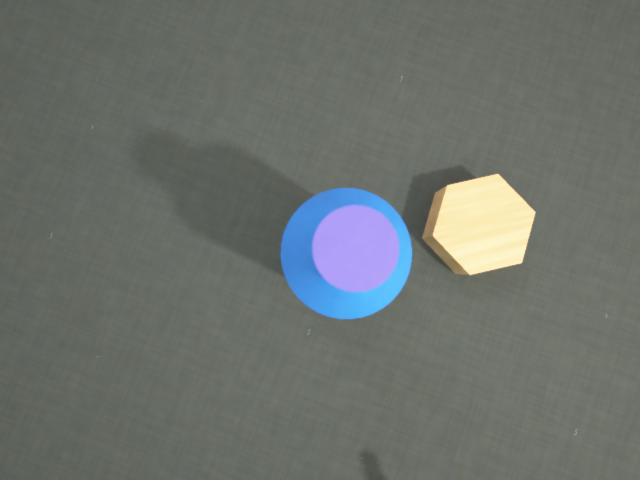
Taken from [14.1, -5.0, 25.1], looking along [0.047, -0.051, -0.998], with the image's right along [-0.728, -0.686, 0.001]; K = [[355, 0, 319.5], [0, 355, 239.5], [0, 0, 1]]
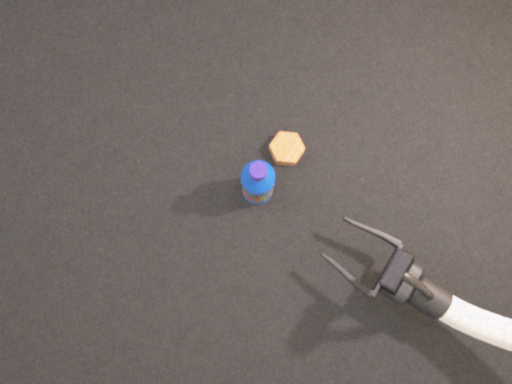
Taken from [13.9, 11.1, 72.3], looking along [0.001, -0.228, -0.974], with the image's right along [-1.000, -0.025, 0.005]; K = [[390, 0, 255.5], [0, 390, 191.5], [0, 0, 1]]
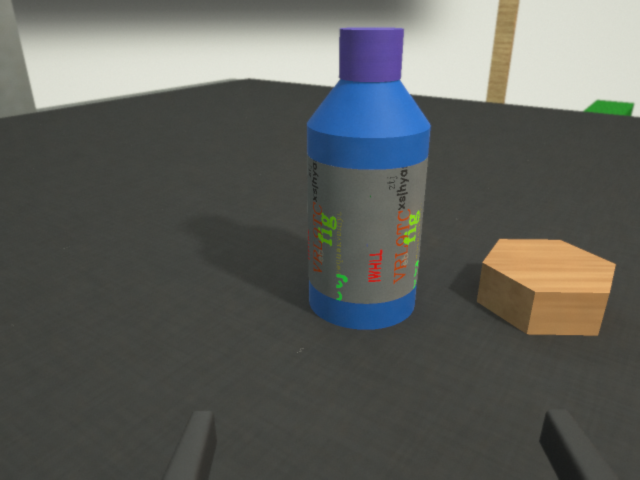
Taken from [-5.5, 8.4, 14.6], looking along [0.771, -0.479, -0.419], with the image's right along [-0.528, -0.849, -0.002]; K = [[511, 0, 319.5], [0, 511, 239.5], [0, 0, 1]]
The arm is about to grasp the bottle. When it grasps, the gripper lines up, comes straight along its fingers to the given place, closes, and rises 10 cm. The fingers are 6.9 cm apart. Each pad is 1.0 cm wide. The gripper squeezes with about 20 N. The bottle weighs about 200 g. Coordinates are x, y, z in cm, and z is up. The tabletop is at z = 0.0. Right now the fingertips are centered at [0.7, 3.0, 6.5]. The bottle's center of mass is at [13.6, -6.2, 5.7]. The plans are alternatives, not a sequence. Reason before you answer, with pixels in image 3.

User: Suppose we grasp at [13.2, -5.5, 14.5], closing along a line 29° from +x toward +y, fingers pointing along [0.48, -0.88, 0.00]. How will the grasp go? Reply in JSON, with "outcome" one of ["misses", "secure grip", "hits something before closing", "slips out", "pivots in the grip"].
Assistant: Open fingertips: [295, 6] and [448, 6]
Their height above the table: 14.5 cm
Way in: clear.
Between the pads: nothing. They close 0.4 cm to the side of it.
Answer: {"outcome": "misses"}

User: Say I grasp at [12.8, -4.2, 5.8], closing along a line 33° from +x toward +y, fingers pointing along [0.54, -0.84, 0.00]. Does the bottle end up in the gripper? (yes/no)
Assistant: Open fingertips: [276, 201] and [413, 224]
Their height above the table: 5.8 cm
Way in: clear.
The fingers overlap it by 0.8 cm from their tips.
They meet a corner or a slope.
That's too steep for friction to hold.
Answer: no

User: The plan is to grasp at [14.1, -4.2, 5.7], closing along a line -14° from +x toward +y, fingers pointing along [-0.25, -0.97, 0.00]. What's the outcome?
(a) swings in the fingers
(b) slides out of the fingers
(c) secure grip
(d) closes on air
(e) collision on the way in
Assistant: Open fingertips: [306, 183] and [351, 232]
Their height above the table: 5.7 cm
Way in: clear.
The fingers overlap it by 0.8 cm from their tips.
They meet a corner or a slope.
That's too steep for friction to hold.
Answer: b
